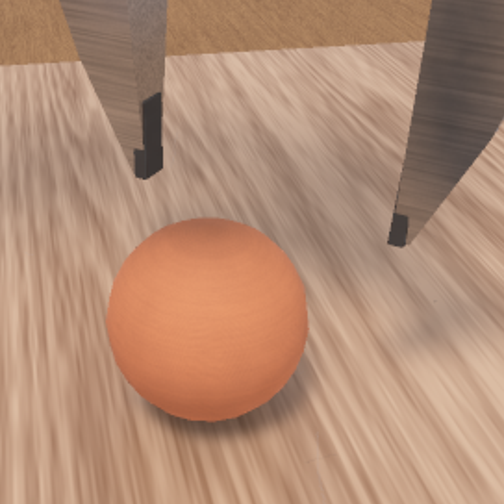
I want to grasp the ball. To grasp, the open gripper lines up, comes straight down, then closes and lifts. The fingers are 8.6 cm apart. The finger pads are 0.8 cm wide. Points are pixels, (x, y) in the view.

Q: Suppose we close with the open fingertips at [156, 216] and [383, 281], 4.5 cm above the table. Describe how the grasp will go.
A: A finger catches its edge, and pushes it aside.
